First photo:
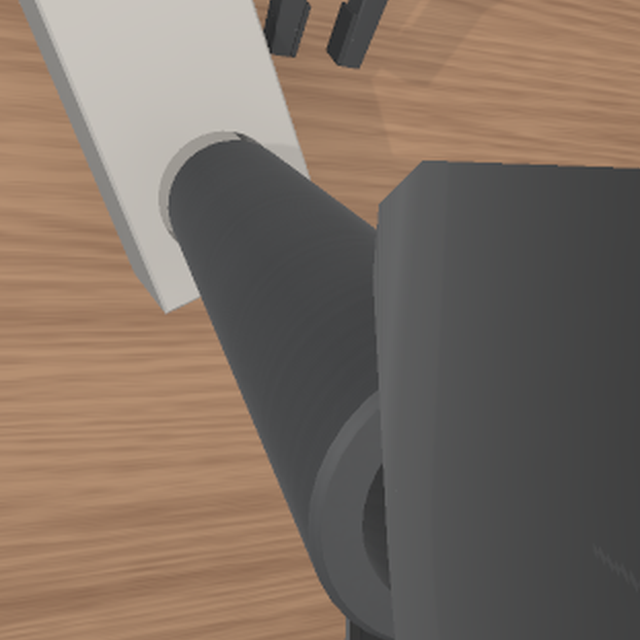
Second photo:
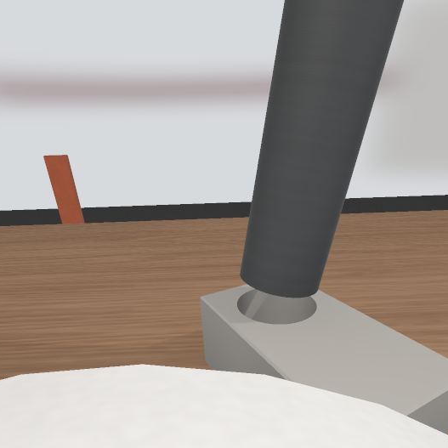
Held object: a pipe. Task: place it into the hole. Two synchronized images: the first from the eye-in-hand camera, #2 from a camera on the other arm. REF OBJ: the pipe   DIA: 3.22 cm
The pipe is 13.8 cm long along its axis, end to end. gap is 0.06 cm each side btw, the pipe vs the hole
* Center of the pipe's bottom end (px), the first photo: [233, 204]
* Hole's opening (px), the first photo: [221, 195]
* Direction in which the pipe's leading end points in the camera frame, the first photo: [-0.26, -0.22, 0.94]
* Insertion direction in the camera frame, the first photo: [-0.41, -0.23, 0.88]
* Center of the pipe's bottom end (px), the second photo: [278, 279]
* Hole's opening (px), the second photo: [276, 303]
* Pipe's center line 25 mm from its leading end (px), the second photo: [292, 217]
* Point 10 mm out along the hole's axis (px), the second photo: [277, 282]
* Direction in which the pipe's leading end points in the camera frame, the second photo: [-0.14, 0.87, 0.47]
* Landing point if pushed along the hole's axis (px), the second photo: [277, 303]
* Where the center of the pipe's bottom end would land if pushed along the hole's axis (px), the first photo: [219, 195]
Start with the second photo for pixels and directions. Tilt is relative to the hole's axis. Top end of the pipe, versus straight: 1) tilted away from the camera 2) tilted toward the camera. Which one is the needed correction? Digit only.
2
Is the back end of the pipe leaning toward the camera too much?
No
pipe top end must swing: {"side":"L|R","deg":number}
{"side":"L","deg":9}
